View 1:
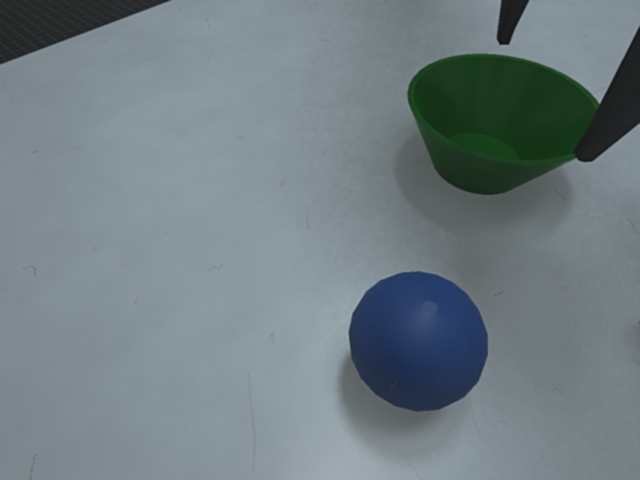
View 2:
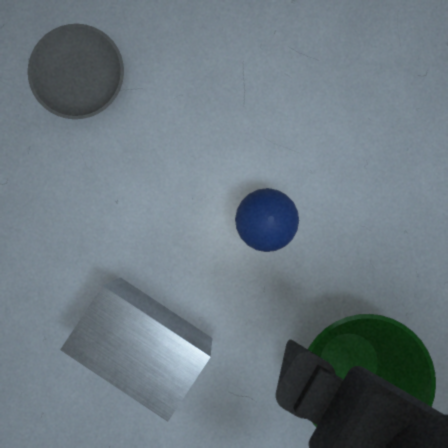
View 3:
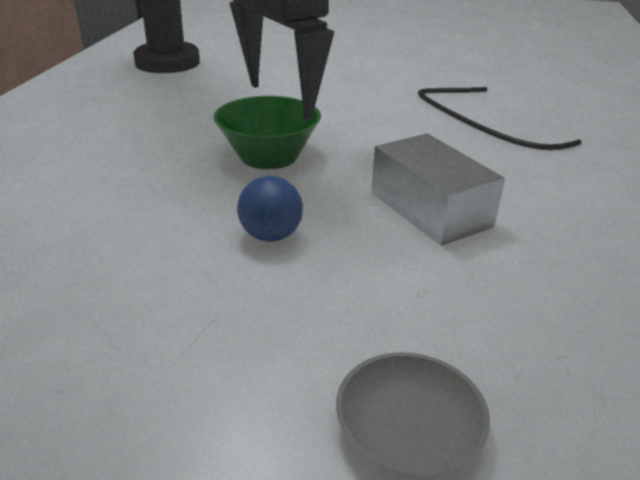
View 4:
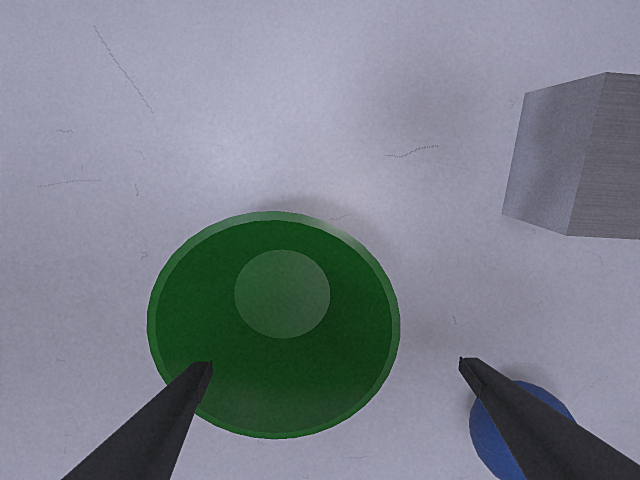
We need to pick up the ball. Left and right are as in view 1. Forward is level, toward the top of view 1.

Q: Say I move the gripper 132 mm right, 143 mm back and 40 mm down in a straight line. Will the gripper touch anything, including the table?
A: Yes
